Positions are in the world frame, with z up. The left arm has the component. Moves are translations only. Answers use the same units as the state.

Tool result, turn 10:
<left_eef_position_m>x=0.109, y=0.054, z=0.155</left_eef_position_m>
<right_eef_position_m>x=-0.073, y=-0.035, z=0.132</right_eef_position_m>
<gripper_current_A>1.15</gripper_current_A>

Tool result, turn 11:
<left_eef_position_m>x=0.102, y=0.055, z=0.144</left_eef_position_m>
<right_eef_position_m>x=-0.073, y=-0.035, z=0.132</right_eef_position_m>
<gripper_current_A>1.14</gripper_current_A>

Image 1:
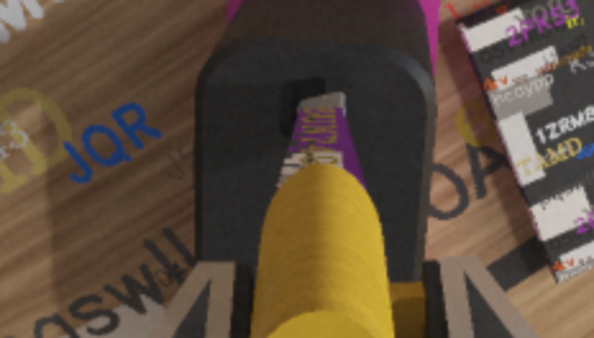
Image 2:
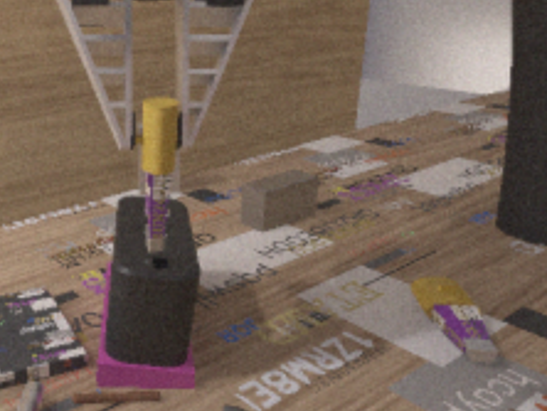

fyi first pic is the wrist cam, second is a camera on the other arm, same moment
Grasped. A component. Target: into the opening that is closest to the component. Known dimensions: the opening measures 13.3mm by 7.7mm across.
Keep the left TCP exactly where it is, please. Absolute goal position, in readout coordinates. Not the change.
x=0.102, y=0.055, z=0.144
